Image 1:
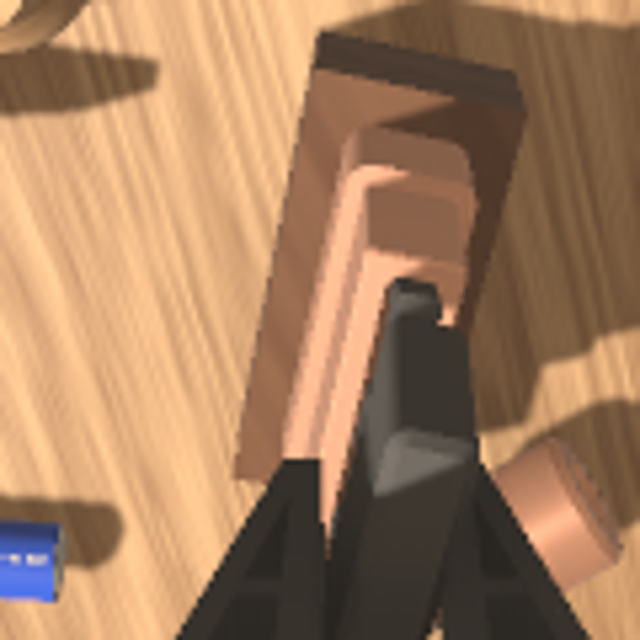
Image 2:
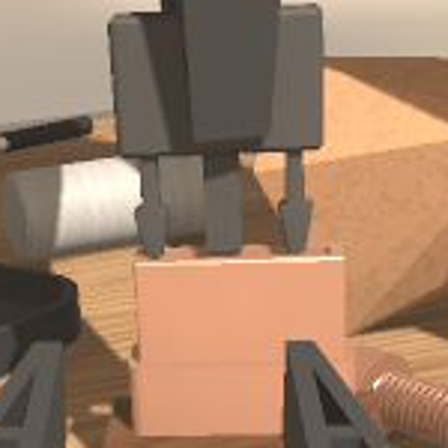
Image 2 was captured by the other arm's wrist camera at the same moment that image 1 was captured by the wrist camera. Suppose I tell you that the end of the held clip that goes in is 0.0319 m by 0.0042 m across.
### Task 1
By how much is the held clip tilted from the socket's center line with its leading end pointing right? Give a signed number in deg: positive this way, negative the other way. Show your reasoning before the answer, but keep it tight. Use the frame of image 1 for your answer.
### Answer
Leading end at (382, 412)
30 mm back along its center line: (382, 564)
If it were straight, that would be at (387, 568)
The difference has a component of 4.7 px left
At about 11.9 px/mm, that's 4.7 / 11.9 = 0.4 mm
Its tail end leans asin(0.4 / 30) = 1° that way, so its leading end points right
So: 1
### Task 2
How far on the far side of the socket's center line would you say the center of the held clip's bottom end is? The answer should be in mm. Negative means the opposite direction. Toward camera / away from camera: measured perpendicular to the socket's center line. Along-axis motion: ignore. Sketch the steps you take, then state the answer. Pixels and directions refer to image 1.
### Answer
Image 1: leading end at (382, 412), socket at (376, 432)
Image 2: leading end at (225, 251), socket at (238, 252)
Let g be the gap along the axis, d the offset away from image 1's camera, and s the offset to the right in image 1
s ≈ 0.6 mm
In image 1 it looks -2.0 mm out along the axis: 0.45 g + 0.89 d = -2.0
In image 2 it looks 0.3 mm out along the axis: 0.96 g + 0.07 d + 0.28 s = 0.3
Solving: g = 0.3 mm, d = -2.4 mm
So: -2.4
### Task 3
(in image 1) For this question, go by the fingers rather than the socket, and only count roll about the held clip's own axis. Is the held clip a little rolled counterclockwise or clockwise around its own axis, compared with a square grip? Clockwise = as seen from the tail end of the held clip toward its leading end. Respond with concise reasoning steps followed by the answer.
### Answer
Across its leading end, its midline runs from (361, 408) to (403, 416)
Square in the fingers, that would run from (360, 412) to (403, 412)
So it's rolled about 13° clockwise
So: Clockwise
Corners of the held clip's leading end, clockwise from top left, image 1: (395, 274), (438, 284), (370, 539), (329, 531)
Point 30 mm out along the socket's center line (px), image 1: (380, 590)
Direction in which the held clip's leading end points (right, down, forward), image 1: [0.00, -0.48, 0.88]
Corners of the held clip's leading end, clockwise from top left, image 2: (147, 250), (304, 244), (305, 252), (145, 257)
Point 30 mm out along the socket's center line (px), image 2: (233, 84)
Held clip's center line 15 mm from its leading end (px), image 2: (221, 169)
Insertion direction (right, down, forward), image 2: [0.05, 0.92, 0.38]
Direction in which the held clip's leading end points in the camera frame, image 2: [0.06, 0.92, 0.40]
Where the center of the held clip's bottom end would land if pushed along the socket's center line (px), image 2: (225, 252)
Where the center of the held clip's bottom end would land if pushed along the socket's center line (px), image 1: (382, 411)
